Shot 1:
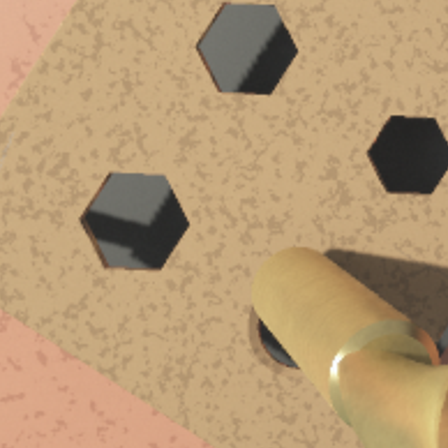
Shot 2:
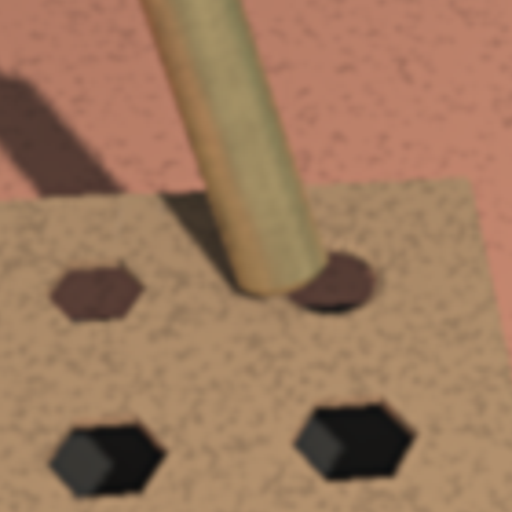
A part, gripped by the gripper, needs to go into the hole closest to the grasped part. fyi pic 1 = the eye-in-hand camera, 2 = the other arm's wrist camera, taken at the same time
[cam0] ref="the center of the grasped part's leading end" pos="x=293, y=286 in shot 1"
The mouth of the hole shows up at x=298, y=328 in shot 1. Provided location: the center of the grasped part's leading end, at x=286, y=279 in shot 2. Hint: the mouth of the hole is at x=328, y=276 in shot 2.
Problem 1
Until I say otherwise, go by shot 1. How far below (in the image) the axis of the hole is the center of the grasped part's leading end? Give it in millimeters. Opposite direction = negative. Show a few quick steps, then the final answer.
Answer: Leading end at x=293, y=286, hole at x=298, y=328
Gap along the axis ≈ 3.5 mm
Pushed straight in, it lands at x=300, y=281
Its miss has a component of 46.3 px up in the image
Scale that way ≈ 6.5 px/mm
Offset = 46.3 / 6.5 = 7.1 mm
=> -7.1
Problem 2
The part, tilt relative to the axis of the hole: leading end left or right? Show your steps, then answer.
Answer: Leading end at x=293, y=286
50 mm back along its center line: x=393, y=384
If it were straight, that would be at x=138, y=397
The difference has a component of 234.3 px right
At about 9.52 px/mm, that's 234.3 / 9.52 = 24.6 mm
Its back end leans asin(24.6 / 50) = 29° that way, so its leading end points left
=> left
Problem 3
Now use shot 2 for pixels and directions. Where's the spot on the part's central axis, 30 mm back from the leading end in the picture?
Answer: x=214, y=69
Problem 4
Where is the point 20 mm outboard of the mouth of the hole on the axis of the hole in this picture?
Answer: x=328, y=166
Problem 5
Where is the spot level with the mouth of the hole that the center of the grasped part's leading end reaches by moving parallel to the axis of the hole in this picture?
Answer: x=286, y=297
